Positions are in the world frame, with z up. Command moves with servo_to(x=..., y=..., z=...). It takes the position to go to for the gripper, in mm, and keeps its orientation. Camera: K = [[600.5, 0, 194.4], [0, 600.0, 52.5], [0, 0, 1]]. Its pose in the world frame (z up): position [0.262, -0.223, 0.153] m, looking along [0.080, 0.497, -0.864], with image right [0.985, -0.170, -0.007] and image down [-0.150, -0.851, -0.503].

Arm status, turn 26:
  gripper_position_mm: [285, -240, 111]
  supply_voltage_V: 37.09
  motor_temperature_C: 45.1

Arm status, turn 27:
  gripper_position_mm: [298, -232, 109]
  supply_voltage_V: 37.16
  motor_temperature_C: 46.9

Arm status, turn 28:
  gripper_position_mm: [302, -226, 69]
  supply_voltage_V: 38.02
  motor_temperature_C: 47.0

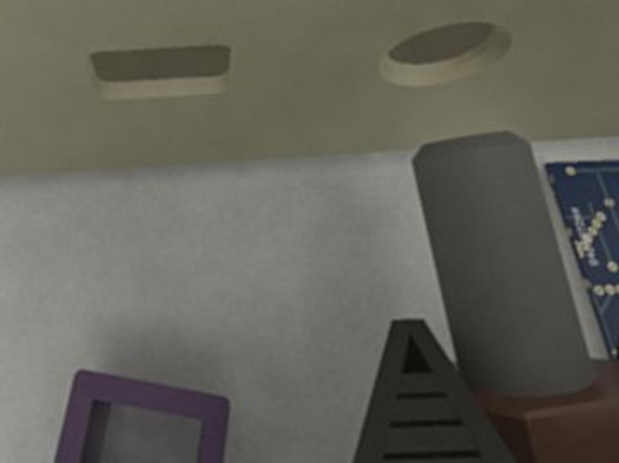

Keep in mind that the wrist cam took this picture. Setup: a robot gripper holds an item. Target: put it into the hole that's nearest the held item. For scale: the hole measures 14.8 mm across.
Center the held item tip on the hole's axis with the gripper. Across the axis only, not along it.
servo_to(x=302, y=-226, z=70)

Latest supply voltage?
38.02 V
